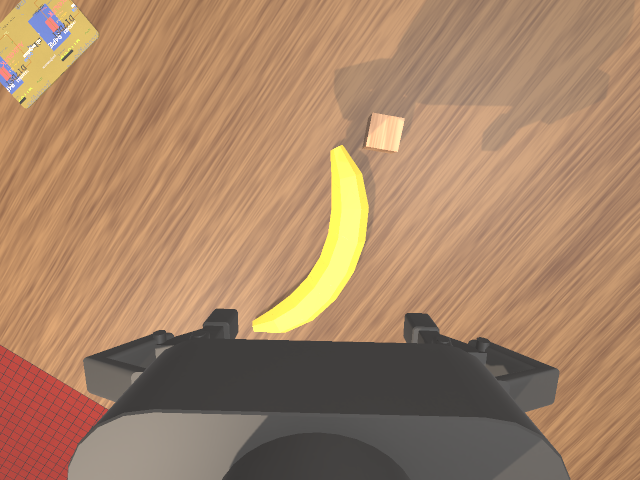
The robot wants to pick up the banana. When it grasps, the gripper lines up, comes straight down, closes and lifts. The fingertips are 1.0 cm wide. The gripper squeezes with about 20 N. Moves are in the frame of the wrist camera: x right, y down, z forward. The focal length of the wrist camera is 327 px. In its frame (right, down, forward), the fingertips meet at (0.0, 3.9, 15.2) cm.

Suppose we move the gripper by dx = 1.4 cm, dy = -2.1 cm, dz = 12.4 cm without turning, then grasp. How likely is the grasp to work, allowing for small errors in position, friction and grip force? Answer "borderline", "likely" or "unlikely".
likely

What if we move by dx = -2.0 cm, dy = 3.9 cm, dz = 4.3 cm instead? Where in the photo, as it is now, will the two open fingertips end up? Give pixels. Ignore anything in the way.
(222, 368) and (351, 371)

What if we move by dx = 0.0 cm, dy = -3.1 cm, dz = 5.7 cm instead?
(260, 251) and (380, 254)

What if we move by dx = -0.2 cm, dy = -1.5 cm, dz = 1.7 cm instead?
(242, 284) and (391, 287)

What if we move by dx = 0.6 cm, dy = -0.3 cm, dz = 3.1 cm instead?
(263, 302) and (400, 305)
